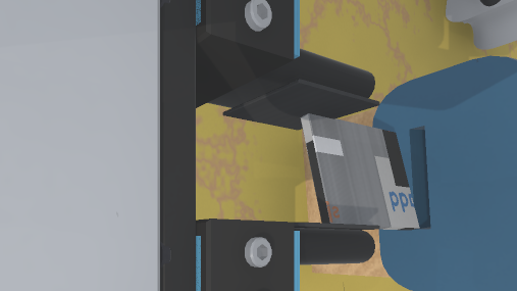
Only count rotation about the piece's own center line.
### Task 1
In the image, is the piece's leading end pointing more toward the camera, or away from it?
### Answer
Away
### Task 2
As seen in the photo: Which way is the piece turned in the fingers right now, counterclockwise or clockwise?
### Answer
Counterclockwise
